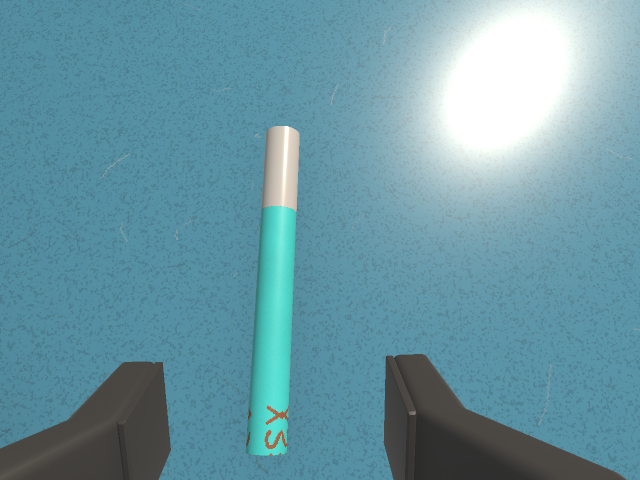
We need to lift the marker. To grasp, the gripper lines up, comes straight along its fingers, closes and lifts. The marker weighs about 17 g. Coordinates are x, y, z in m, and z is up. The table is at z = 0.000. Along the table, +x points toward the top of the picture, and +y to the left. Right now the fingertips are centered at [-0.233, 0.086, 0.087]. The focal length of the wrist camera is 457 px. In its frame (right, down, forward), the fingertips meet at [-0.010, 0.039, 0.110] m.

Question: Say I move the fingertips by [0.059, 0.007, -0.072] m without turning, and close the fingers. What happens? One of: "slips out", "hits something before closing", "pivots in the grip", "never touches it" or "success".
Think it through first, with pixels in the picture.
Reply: Open fingertips: [214, 251] and [336, 249]
Their height above the table: 0.015 m
Way in: clear.
The fingers overlap it by 0.008 m from their tips.
Width at the pads: 0.014 m
Once gripped, the pads press on it about 15° from head-on.
Weight: about 17 g
Center of mass: [275, 276]
The pads can hold that.
Answer: success
